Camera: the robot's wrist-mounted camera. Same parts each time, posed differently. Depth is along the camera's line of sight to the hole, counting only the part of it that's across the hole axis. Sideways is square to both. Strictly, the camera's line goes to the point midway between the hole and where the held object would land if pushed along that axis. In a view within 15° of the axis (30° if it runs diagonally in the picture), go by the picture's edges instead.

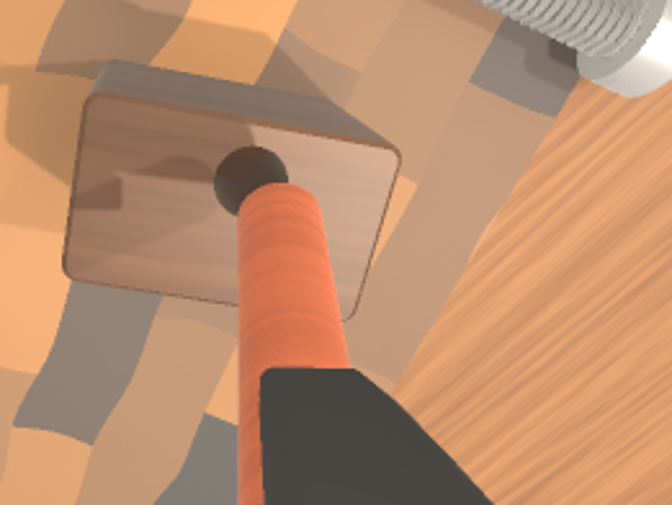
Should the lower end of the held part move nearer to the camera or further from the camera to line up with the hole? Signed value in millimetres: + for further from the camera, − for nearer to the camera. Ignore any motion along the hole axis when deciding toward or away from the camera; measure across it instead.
-1.1
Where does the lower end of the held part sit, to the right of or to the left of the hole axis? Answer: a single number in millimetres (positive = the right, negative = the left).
1.8
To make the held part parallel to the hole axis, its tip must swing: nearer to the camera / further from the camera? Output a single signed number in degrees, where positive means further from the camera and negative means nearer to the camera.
9
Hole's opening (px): (250, 182)
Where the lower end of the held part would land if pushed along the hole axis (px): (260, 183)

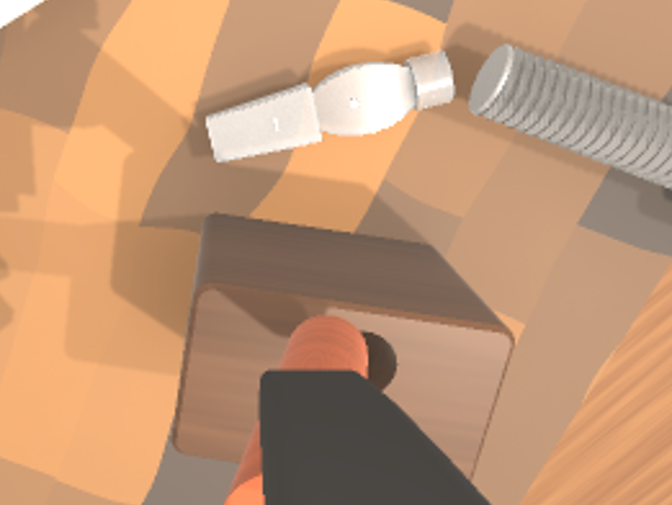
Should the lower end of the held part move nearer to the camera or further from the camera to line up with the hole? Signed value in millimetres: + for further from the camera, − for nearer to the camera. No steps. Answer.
12.9
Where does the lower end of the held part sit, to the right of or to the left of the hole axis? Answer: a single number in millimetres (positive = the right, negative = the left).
-5.8
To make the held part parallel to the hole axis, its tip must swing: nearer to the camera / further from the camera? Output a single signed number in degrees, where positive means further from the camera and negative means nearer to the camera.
-12
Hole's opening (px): (359, 365)
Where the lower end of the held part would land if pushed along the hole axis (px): (318, 324)
